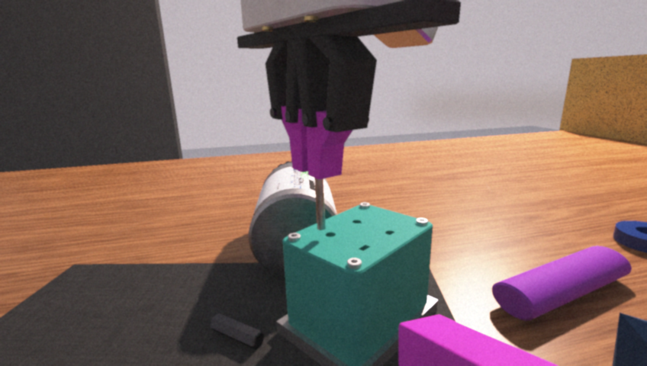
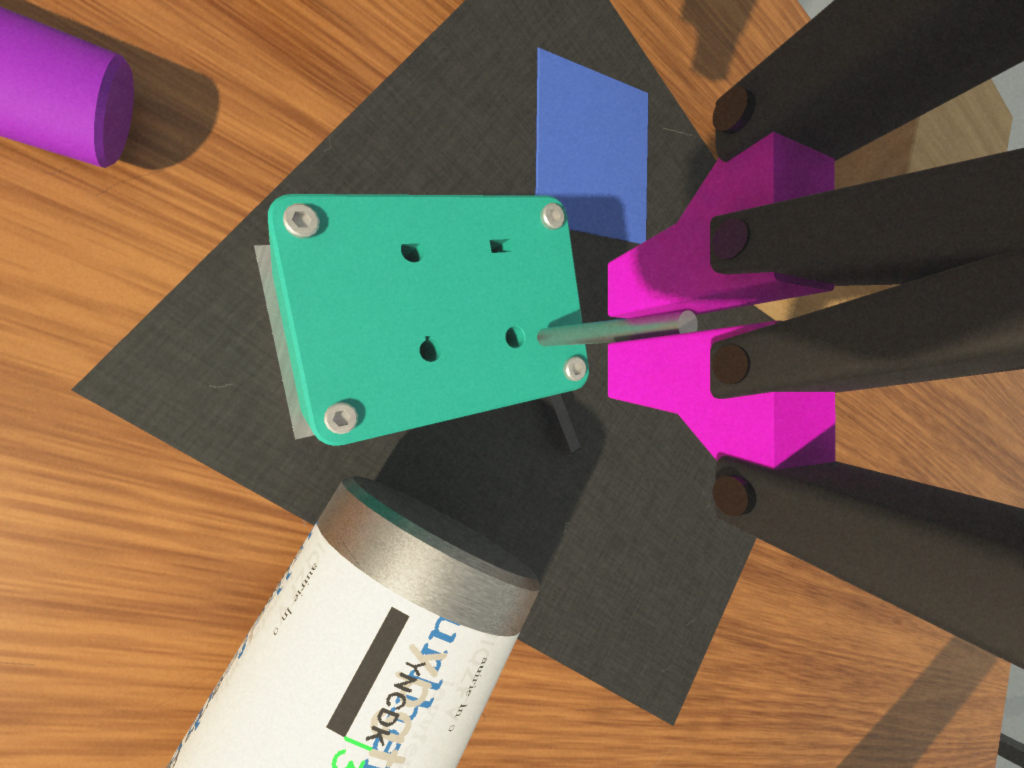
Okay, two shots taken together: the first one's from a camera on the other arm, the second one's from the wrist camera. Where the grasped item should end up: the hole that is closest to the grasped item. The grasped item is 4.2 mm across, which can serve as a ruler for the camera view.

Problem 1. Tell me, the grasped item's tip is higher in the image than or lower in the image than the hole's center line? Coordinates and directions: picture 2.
lower
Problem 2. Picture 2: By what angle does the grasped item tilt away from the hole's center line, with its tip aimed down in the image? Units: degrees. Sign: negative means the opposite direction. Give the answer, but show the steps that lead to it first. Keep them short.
Tip at (544, 337)
30 mm back along its center line: (636, 329)
If it were straight, that would be at (636, 323)
The difference has a component of 5.5 px down in the image
At about 5.84 px/mm, that's 5.5 / 5.84 = 0.9 mm
Its back end leans asin(0.9 / 30) = 2° that way, so its tip points up in the image
Final answer: -2
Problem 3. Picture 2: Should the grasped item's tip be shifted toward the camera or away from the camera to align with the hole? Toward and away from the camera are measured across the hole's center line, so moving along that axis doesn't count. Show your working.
Picture 2: tip at (544, 337), hole at (515, 337)
Picture 1: tip at (321, 228), hole at (330, 234)
Let g be the gap along the axis, d the offset away from picture 2's camera, and s the offset downward in picture 2
s ≈ 1.1 mm
In picture 2 it looks 6.7 mm out along the axis: 0.48 g + 0.88 d - 0.01 s = 6.7
In picture 1 it looks 3.0 mm out along the axis: 0.9 g - 0.31 d + 0.3 s = 3.0
Solving: g = 4.7 mm, d = 5.1 mm
Final answer: toward
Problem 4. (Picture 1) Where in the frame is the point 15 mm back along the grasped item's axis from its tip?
(319, 199)
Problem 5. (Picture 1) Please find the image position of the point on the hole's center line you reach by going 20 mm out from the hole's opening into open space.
(329, 196)
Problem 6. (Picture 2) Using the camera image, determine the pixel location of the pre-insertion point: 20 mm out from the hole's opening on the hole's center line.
(563, 329)
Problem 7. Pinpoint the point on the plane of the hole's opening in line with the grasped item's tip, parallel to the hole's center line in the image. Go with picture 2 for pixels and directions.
(534, 338)
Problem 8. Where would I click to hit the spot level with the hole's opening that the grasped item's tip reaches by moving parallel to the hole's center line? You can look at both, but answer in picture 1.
(321, 237)
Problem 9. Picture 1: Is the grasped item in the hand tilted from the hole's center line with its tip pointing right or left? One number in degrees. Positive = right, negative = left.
1
